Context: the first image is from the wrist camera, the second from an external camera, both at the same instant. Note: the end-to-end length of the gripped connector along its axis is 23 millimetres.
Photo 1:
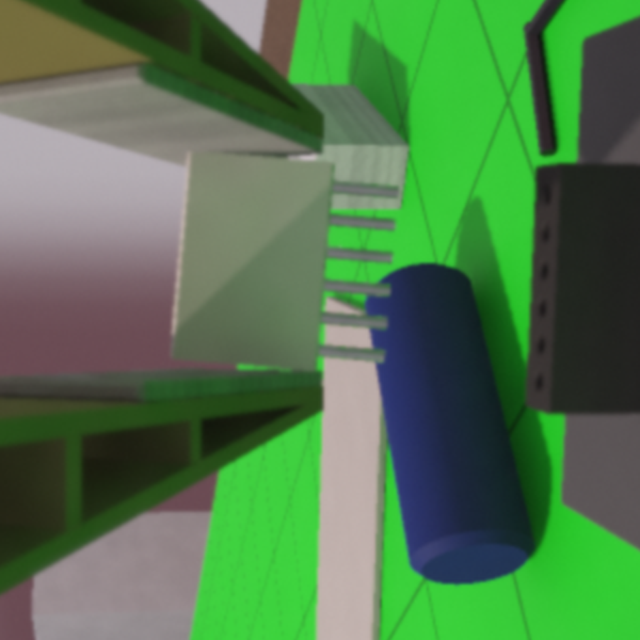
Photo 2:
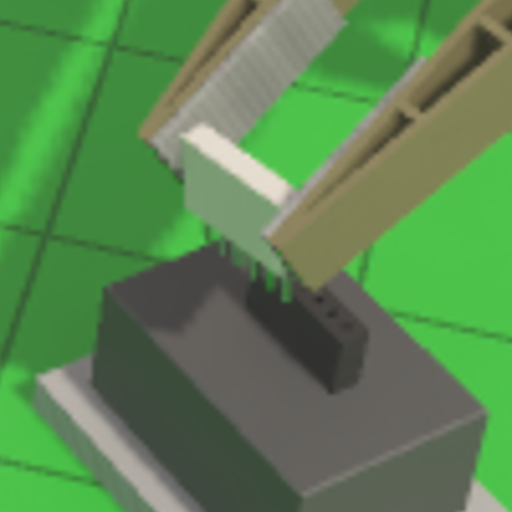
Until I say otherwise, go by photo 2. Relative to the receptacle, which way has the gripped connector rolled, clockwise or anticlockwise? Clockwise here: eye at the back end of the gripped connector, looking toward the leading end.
anticlockwise
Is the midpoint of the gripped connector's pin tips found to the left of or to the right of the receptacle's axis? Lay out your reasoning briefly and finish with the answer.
Leading end at (246, 269), receptacle at (311, 292)
Gap along the axis ≈ 10.8 mm
Pushed straight in, it lands at (237, 319)
Its miss has a component of 67.4 px to the left
Scale that way ≈ 6.37 px/mm
Offset = 67.4 / 6.37 = 10.6 mm
Answer: left
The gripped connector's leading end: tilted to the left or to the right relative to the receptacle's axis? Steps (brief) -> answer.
Leading end at (246, 269)
20 mm back along its center line: (241, 175)
If it were straight, that would be at (262, 173)
The difference has a component of 20.6 px to the left
At about 6.65 px/mm, that's 20.6 / 6.65 = 3.1 mm
Its back end leans asin(3.1 / 20) = 9° that way, so its leading end points to the right
Answer: right
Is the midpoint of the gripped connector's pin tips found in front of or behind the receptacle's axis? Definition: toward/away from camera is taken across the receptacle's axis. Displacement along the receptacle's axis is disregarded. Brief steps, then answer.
Photo 2: leading end at (246, 269), receptacle at (311, 292)
Photo 1: leading end at (390, 274), receptacle at (542, 288)
Let g be the gap along the axis, d the offset away from photo 2's camera, and s the offset to the right in photo 2
s ≈ -10.6 mm
In photo 2 it looks 1.4 mm out along the axis: 0.73 g + 0.68 d + 0.01 s = 1.4
In photo 1 it looks 15.4 mm out along the axis: 0.92 g - 0.29 d - 0.27 s = 15.4
Solving: g = 10.7 mm, d = -9.3 mm
Answer: in front
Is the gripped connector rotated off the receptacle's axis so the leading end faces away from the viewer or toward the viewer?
away
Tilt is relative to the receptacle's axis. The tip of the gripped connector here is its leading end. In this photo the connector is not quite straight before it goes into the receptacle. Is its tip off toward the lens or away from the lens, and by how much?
Away from the lens, 3°
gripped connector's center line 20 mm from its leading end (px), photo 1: (203, 258)
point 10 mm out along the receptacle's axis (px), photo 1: (439, 288)
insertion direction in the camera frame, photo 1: [0.99, 0.00, 0.10]
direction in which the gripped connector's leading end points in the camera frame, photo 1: [1.00, 0.09, -0.04]
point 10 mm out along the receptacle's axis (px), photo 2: (320, 246)
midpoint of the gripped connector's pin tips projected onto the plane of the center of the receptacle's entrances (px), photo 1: (488, 274)
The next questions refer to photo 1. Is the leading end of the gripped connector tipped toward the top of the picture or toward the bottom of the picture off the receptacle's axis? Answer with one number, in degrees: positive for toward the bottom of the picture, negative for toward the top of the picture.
4
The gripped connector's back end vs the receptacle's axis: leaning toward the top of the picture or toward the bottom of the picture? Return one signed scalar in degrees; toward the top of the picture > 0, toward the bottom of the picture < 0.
4
